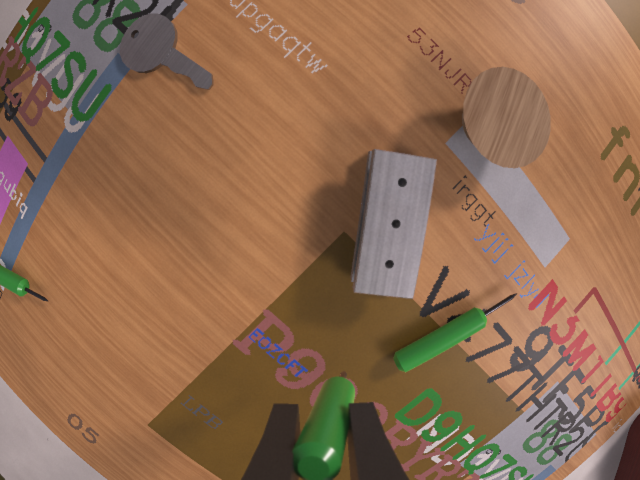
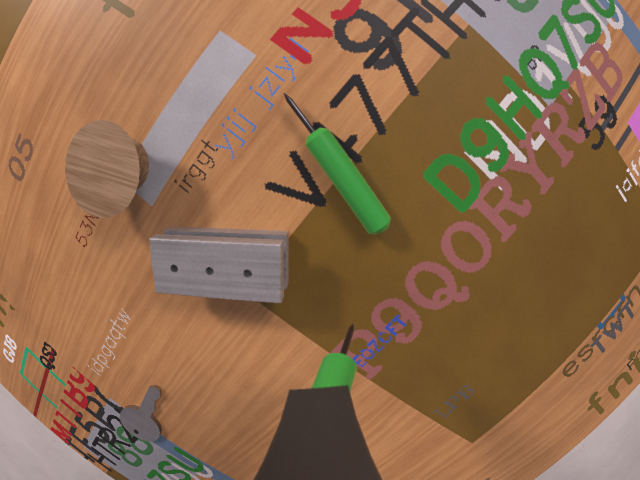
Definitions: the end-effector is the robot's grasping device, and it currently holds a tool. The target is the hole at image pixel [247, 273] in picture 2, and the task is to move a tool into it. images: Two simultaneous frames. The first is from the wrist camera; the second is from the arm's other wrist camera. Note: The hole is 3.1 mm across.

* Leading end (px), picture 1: [344, 371]
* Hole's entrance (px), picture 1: [389, 264]
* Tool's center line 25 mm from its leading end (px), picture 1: [335, 399]
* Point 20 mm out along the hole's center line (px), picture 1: [400, 282]
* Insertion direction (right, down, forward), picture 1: [0.02, -0.20, 0.98]
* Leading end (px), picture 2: [353, 323]
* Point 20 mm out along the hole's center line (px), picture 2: [231, 297]
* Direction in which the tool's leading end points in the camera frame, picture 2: [0.27, -0.41, 0.87]
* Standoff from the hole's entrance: 11.7 mm
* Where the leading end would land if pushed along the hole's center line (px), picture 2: [351, 307]
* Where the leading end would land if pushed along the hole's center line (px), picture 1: [343, 354]
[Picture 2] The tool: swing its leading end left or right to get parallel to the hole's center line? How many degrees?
10° left
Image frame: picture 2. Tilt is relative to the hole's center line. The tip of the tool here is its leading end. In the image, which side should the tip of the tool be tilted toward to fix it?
Left
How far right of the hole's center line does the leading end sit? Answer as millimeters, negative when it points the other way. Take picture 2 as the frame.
+38.1
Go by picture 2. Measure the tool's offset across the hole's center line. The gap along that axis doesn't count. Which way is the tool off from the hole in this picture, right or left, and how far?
Right, 38.1 mm
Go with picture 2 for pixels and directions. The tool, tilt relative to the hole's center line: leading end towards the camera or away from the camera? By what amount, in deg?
12° towards
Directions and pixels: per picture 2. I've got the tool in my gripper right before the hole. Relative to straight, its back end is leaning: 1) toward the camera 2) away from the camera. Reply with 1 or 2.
2
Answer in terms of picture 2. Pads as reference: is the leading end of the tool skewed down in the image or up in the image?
Up
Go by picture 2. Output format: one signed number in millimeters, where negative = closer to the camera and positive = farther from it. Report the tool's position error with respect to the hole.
2.7
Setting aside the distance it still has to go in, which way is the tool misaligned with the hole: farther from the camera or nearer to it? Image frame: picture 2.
Farther
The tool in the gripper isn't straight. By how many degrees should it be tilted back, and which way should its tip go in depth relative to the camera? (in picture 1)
15°, tip toward the camera
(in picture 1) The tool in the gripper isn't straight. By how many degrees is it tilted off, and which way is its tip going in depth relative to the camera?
15°, tip away from the camera
